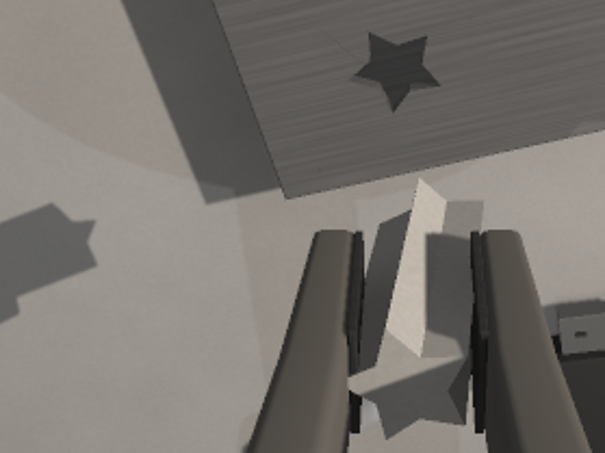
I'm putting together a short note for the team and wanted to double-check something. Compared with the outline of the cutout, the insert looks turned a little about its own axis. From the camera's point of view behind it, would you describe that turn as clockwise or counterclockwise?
Clockwise
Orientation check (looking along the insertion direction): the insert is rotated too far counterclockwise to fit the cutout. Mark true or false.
False
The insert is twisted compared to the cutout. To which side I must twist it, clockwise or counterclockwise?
Counterclockwise
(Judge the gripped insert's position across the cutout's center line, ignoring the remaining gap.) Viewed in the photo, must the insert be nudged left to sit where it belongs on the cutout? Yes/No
Yes
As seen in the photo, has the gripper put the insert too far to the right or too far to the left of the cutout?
It has put it too far to the right.
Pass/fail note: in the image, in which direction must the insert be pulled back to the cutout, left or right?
Left
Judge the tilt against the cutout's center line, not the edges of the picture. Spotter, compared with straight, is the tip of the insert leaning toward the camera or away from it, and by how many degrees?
Away from the camera, 5°
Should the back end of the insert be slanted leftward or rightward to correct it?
It should be slanted rightward.
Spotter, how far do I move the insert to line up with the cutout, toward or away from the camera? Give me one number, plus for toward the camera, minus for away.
+5.7 mm
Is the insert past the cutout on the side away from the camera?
Yes
